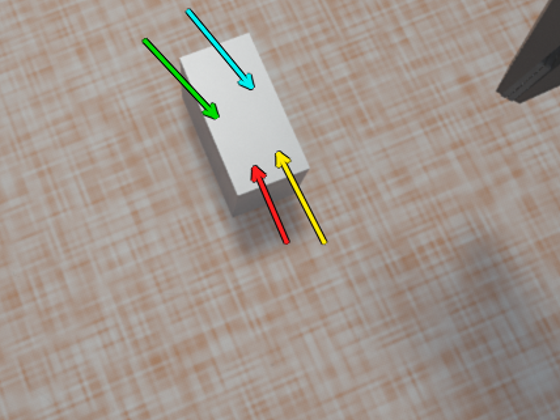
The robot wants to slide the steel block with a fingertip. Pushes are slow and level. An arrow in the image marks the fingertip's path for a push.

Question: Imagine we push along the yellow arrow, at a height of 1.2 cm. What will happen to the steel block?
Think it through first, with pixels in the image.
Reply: The push goes from (324, 242) to (278, 153).
In the image, it goes mostly up.
The center of mass is at (240, 129). Projected to the push's height, it's at (239, 133).
The push's line passes right of the center of mass.
Pushing up, right of the center of mass, turns it counterclockwise.
Answer: It slides, and turns counterclockwise by about 20° (seen from above).
